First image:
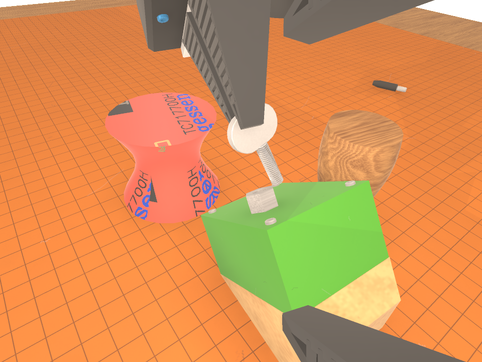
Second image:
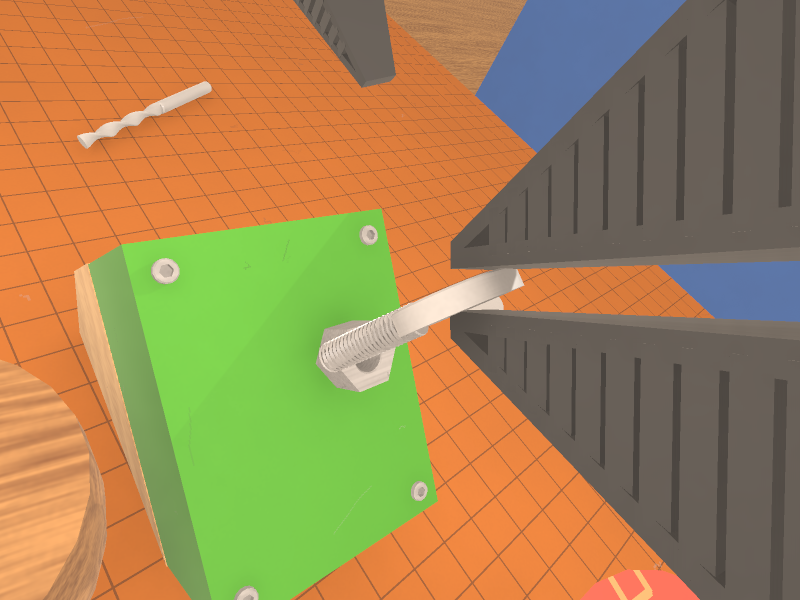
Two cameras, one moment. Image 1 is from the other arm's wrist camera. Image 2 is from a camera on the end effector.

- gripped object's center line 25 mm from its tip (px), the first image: (257, 136)
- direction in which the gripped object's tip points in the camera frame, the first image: [0.40, 0.76, 0.50]
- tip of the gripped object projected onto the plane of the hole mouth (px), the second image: (326, 357)
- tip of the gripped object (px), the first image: (277, 181)
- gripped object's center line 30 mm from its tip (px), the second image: (462, 298)

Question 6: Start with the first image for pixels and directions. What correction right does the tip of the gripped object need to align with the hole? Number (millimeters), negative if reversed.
-9.4

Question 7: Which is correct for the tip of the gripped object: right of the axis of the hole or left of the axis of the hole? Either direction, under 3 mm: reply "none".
right
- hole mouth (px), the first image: (259, 190)
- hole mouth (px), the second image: (368, 355)
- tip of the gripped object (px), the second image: (330, 357)
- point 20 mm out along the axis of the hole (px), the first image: (246, 149)

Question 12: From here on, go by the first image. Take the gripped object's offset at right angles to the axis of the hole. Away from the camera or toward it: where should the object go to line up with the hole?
Toward it

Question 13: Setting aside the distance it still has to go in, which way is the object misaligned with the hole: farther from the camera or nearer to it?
Farther

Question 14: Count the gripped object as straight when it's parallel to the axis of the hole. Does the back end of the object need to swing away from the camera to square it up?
Yes

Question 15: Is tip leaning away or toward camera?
away
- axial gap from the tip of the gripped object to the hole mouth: 1.2 mm
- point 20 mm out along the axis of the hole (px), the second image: (437, 362)
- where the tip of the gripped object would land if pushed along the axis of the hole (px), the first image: (278, 184)
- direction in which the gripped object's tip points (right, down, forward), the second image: [-0.74, 0.37, 0.56]

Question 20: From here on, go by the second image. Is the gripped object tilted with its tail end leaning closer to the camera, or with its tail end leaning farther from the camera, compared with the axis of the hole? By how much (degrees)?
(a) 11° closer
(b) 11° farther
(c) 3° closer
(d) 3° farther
b

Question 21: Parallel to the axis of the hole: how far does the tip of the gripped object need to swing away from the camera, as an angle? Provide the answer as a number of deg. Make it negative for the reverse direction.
11
